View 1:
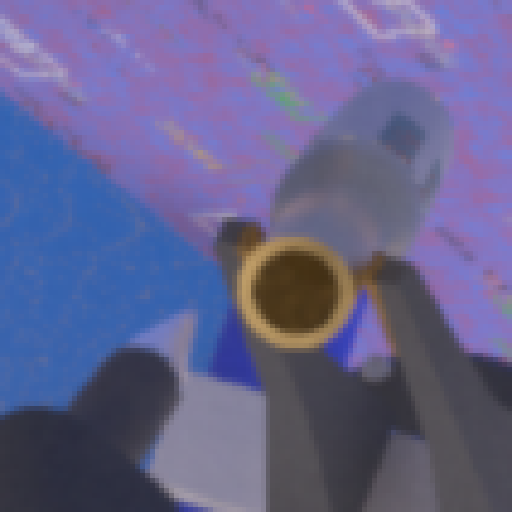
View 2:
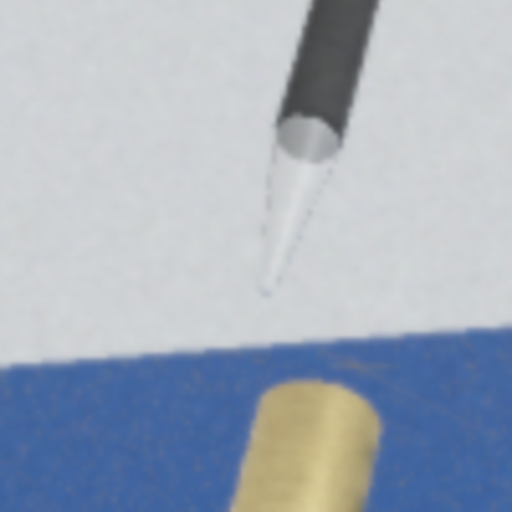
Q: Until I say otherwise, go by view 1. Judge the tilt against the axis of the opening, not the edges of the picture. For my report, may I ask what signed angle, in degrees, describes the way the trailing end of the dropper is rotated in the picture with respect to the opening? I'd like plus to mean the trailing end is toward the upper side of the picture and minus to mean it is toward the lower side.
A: -2°
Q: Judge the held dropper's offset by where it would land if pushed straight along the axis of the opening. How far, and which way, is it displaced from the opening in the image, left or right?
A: 9.0 mm left
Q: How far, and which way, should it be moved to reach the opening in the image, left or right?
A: 9.0 mm right
